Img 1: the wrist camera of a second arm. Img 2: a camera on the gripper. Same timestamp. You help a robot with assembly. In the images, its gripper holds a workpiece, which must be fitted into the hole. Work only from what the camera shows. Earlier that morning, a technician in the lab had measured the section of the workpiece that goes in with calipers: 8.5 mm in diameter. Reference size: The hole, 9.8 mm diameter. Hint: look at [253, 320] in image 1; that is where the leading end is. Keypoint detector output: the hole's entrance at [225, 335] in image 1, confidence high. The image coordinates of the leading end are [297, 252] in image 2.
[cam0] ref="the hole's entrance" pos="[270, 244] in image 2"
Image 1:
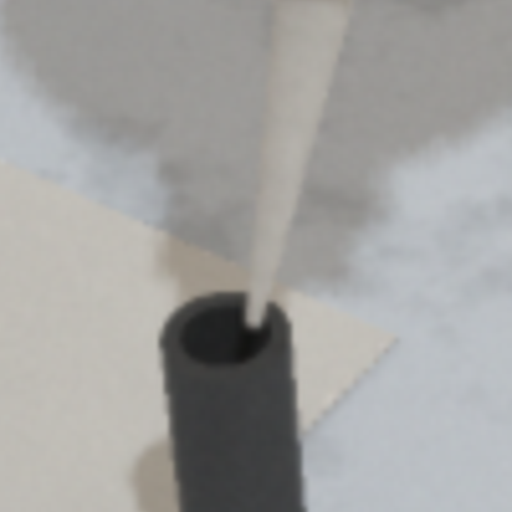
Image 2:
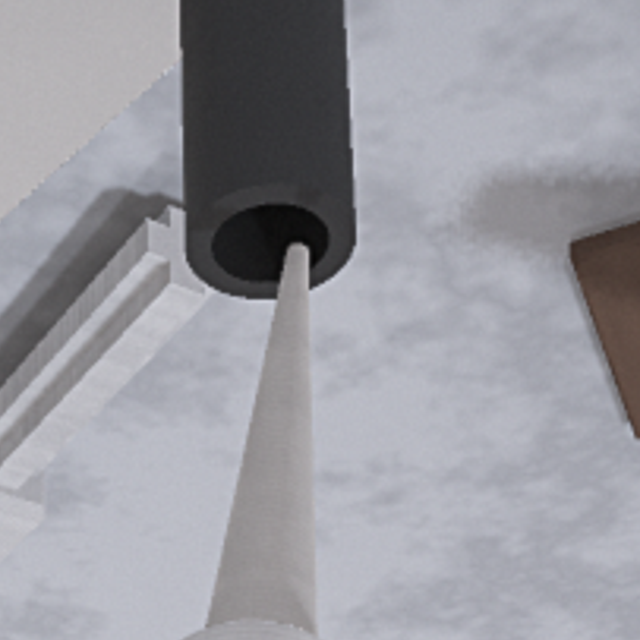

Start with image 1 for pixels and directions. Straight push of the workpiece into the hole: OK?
No. Tilt the workpiece's back end 13° to the left and 7° nearer to the camera, pivoting on its leading end. Shift the workpiece 3.1 mm to the left and 1.9 mm further from the camera. Then slide it straight in.

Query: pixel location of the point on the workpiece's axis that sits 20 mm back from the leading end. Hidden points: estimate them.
[283, 161]

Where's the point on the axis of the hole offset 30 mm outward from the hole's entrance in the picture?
[204, 115]

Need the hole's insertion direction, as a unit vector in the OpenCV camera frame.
[0.01, 0.81, 0.58]

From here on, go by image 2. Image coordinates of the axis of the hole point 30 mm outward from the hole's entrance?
[282, 566]

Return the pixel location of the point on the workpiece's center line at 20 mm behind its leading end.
[280, 429]

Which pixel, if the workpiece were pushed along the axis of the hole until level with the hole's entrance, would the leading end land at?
[296, 217]

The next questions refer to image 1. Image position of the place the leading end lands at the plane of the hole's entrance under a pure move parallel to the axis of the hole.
[255, 344]
